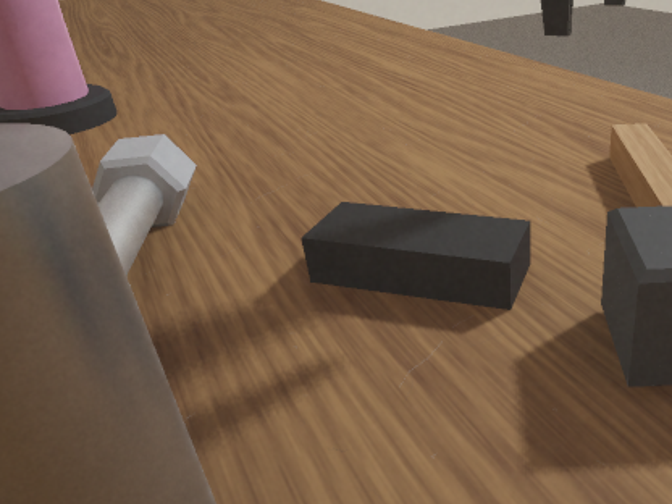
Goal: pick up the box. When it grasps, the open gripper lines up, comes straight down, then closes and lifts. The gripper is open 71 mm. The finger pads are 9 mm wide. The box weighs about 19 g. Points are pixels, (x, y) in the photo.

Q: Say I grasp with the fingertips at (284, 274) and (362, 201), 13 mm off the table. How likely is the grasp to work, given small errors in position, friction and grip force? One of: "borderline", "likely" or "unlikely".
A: likely
